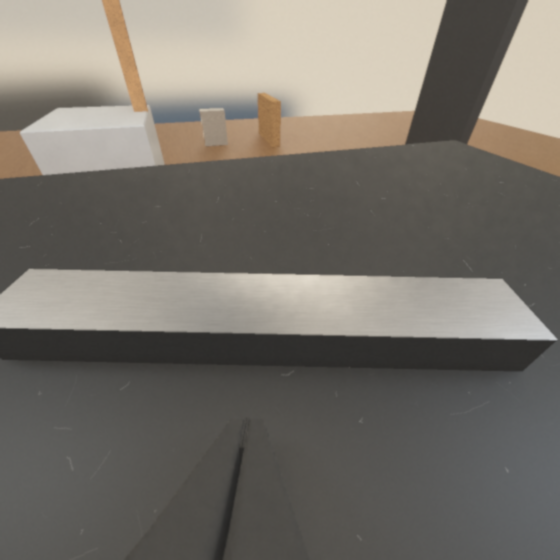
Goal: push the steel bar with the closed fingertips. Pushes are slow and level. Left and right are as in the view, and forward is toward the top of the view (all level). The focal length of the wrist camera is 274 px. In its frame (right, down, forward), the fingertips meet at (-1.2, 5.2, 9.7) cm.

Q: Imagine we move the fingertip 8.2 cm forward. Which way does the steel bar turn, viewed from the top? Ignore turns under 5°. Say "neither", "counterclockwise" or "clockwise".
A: clockwise

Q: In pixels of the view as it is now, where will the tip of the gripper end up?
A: (260, 277)

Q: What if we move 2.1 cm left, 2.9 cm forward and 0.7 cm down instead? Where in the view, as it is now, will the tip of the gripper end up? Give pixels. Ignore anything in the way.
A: (206, 366)

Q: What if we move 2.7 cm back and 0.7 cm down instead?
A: (240, 537)

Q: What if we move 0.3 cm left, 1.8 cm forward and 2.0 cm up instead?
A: (240, 352)
